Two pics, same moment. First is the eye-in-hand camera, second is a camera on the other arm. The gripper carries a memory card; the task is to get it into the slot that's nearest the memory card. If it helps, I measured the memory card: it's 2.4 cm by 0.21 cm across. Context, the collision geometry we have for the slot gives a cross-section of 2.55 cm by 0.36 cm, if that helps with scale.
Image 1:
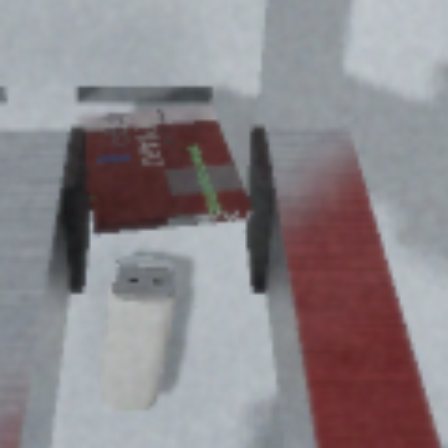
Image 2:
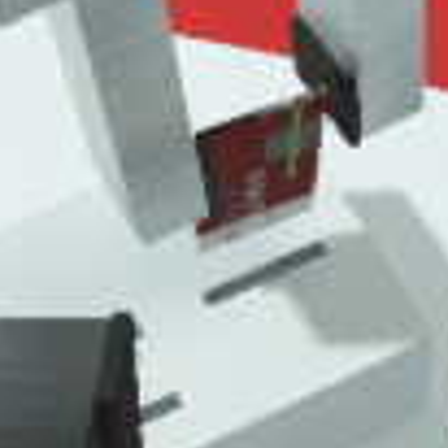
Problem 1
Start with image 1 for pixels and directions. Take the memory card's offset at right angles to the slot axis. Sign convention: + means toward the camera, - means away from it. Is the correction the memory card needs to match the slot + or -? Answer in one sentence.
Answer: The correction is -.
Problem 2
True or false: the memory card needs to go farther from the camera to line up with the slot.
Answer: True
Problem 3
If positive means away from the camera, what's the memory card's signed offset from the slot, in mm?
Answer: -2.8 mm
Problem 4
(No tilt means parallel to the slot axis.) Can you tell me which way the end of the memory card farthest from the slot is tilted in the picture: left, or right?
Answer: Right
